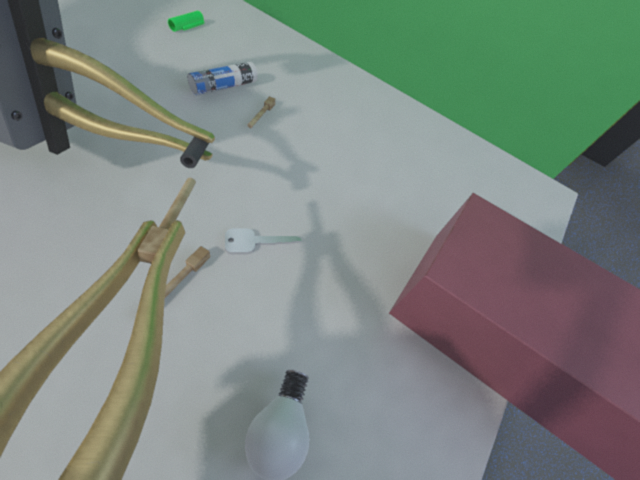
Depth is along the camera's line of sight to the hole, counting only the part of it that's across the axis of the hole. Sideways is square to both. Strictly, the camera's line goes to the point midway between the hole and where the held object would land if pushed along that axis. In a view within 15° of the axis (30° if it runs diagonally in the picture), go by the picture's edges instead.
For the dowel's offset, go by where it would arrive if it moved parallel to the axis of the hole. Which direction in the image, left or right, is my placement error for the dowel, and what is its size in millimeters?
Right, 6 mm

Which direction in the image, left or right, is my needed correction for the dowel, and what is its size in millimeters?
Left, 6 mm

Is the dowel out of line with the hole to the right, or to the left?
right
